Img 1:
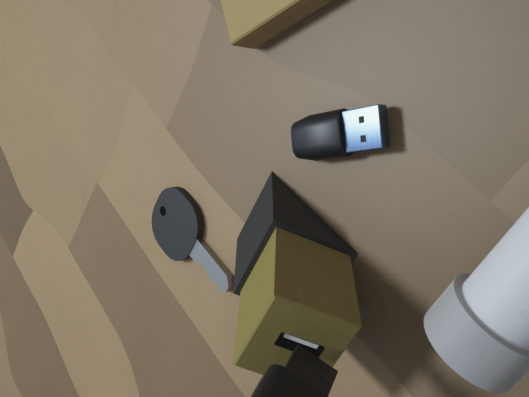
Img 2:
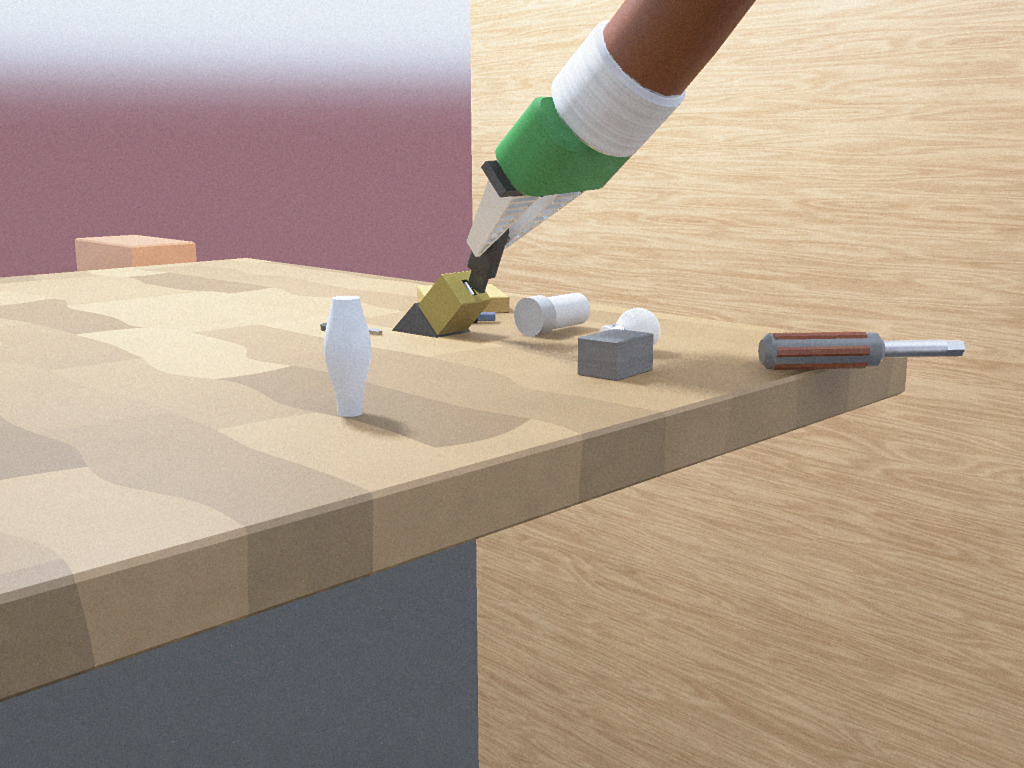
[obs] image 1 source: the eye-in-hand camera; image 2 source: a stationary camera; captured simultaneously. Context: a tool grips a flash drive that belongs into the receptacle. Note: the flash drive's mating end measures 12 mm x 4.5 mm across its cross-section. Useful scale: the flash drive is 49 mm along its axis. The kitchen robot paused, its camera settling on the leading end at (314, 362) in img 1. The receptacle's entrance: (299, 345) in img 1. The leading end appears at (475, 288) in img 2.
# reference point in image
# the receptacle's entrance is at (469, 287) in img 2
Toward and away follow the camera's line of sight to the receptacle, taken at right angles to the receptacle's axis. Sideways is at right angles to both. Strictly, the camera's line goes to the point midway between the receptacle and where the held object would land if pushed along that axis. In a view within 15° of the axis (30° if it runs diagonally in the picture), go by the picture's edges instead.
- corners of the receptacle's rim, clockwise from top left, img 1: (281, 331), (325, 347), (316, 360), (273, 344)
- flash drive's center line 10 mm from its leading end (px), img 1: (301, 388)
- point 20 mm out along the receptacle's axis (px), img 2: (486, 266)
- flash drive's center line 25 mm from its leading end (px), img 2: (486, 253)
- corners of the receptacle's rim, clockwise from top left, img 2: (461, 280), (466, 279), (477, 294), (471, 295)
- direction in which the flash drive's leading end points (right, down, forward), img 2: [-0.28, 0.82, 0.50]
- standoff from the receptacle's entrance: 0.004 m
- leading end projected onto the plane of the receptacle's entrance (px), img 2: (472, 292)
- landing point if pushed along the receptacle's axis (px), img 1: (313, 351)
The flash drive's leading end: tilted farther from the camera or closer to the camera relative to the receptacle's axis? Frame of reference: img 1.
farther
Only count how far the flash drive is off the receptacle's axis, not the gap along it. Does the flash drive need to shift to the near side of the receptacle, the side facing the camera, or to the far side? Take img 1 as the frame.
near
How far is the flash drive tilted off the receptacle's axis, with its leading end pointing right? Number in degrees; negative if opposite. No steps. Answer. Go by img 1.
19.8
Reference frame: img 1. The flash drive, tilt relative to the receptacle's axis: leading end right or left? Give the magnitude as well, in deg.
right, 19.8°
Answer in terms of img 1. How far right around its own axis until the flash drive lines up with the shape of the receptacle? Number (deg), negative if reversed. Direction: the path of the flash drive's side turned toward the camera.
0.0
